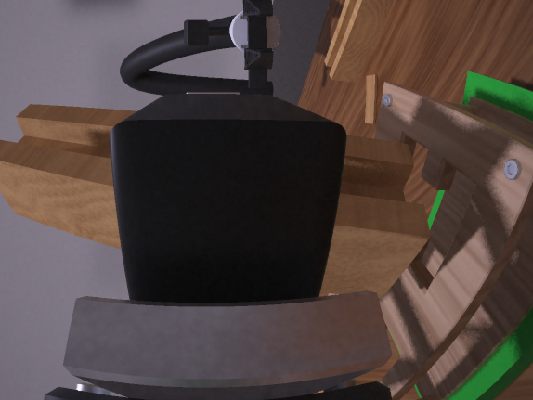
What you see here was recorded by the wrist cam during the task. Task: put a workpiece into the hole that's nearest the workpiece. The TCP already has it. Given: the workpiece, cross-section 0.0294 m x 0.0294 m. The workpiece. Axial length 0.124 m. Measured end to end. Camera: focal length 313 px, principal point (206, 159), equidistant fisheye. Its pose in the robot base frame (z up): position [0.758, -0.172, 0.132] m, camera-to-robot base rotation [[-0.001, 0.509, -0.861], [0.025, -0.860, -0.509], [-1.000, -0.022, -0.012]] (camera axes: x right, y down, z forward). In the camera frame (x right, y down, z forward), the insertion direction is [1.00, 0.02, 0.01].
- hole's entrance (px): (417, 209)

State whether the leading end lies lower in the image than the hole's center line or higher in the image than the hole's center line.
lower

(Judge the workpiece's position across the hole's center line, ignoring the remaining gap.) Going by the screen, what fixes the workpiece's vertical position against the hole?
Bring it higher

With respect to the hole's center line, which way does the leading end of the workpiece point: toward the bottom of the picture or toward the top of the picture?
down
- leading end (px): (397, 223)
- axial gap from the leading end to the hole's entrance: 11.5 mm

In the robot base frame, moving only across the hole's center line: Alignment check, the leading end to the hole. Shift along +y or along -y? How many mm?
0.9 mm -y

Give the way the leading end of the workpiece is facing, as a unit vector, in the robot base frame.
[0.30, 0.04, -0.95]
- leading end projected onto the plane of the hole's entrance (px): (429, 220)

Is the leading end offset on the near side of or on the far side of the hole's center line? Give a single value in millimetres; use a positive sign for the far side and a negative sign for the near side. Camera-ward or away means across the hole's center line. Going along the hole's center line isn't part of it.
-5.4

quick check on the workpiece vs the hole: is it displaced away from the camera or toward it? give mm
toward the camera, 5.4 mm

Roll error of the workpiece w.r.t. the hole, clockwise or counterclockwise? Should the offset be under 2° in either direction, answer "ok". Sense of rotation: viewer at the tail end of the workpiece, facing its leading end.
clockwise

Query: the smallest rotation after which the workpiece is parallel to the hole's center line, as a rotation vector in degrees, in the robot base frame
[-3, 17, 0]

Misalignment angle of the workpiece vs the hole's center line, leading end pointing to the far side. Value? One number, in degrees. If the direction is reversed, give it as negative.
-14.7

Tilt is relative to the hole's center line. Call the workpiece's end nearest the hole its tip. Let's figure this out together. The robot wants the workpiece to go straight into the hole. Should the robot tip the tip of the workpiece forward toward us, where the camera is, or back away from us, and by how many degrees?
Back away from us, 14.7 degrees.

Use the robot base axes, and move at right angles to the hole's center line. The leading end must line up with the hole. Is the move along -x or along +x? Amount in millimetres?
6.4 mm -x

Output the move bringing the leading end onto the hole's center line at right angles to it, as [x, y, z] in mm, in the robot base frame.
[-6.4, -0.9, 0.0]
